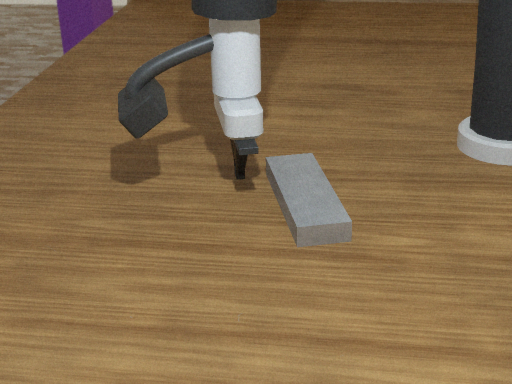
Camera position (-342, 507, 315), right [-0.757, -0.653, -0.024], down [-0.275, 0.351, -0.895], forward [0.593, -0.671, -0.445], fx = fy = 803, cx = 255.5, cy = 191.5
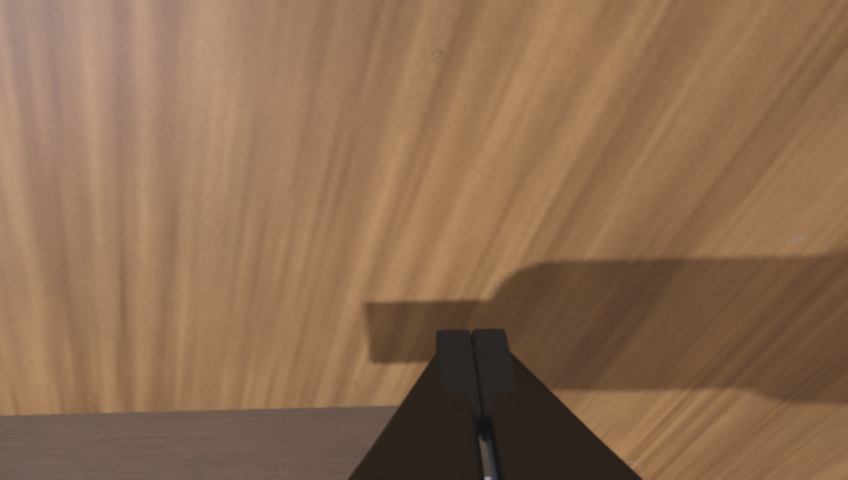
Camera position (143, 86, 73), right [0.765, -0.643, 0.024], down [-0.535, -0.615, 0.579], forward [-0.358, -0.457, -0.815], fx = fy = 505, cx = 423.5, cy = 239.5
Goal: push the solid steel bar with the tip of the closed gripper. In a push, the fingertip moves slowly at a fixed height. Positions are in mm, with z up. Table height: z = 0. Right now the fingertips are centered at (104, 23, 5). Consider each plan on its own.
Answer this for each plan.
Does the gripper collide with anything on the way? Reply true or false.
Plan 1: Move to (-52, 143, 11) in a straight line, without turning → false
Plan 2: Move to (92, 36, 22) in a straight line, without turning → false
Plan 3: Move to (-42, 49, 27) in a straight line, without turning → true
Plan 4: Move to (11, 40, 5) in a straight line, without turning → true
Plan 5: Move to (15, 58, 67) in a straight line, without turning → false
